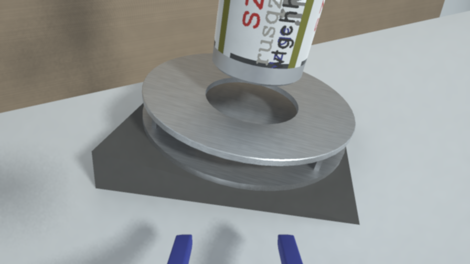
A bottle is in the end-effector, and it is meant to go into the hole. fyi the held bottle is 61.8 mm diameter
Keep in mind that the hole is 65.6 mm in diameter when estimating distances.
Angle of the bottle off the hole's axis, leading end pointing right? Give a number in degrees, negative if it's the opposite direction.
0

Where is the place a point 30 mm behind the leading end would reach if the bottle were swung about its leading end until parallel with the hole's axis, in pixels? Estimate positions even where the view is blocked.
(266, 22)

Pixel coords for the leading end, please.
(256, 67)

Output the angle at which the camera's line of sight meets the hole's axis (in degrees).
63°

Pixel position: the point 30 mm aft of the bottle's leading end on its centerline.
(266, 22)

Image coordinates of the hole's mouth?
(252, 98)

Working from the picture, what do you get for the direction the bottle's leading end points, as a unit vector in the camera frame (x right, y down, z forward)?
[-0.15, 0.81, 0.56]

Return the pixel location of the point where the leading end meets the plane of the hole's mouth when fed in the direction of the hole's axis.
(251, 92)

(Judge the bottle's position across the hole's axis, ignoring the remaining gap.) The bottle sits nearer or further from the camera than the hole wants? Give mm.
Further, 8.6 mm.

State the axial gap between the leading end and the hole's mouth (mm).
19.5 mm
